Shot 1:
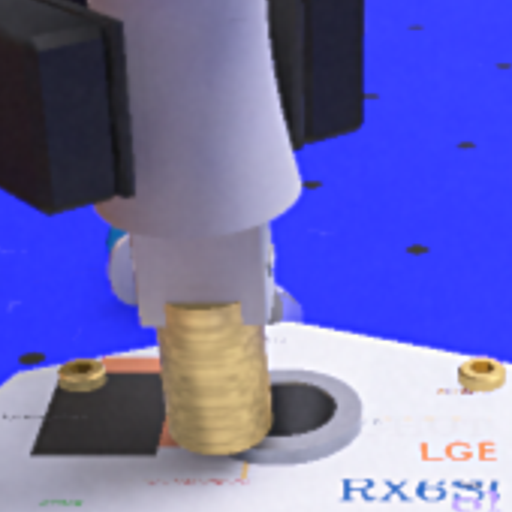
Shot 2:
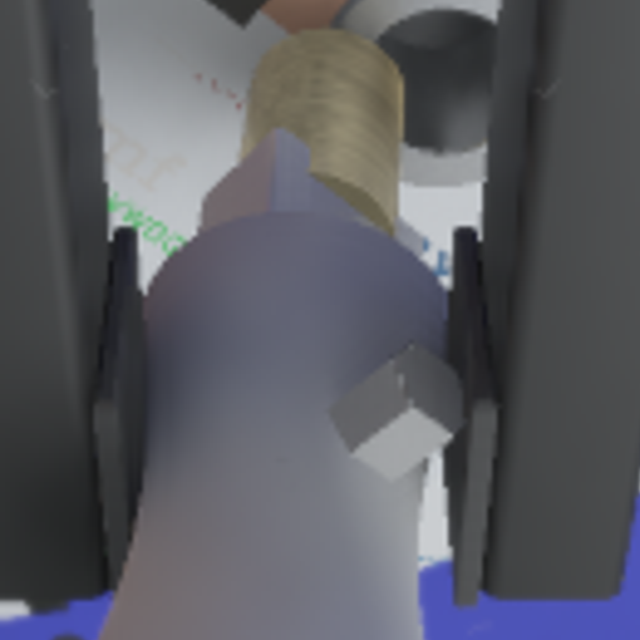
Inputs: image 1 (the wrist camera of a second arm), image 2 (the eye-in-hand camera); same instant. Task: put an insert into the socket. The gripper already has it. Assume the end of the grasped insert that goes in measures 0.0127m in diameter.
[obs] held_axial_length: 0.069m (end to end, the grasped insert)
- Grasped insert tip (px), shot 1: [220, 426]
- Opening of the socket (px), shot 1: [281, 407]
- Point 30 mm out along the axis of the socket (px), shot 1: [271, 182]
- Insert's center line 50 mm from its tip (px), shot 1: [180, 23]
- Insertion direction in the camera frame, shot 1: [0.03, 0.84, 0.54]
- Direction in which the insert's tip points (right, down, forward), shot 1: [0.05, 0.81, 0.58]
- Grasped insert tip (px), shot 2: [327, 92]
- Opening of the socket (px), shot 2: [442, 84]
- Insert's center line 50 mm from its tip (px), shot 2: [277, 536]
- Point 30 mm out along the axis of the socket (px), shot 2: [453, 314]
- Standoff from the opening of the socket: 1 mm
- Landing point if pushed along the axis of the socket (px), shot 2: [328, 85]
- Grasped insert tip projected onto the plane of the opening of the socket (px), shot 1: [221, 434]
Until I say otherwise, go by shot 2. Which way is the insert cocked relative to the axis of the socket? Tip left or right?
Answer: Right
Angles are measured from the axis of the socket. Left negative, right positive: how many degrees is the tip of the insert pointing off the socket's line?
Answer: 3°
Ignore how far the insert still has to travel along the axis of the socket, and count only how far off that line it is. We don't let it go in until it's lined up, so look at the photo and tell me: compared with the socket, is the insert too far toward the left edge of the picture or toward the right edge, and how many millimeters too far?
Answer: Toward the left edge, 9 mm
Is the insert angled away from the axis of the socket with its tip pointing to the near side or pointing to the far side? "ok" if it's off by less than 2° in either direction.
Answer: ok
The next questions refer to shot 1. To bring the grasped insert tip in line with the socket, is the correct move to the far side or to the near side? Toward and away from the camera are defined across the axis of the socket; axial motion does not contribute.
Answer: Far side
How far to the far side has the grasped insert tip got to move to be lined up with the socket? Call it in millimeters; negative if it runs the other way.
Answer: 6
